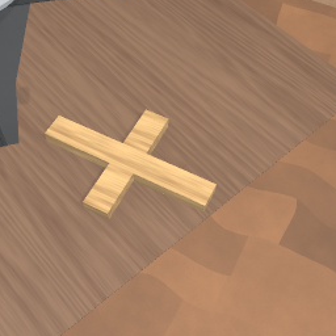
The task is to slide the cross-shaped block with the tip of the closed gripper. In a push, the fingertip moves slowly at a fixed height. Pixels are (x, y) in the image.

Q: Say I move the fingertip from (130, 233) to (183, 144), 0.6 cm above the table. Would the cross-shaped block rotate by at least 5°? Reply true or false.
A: true
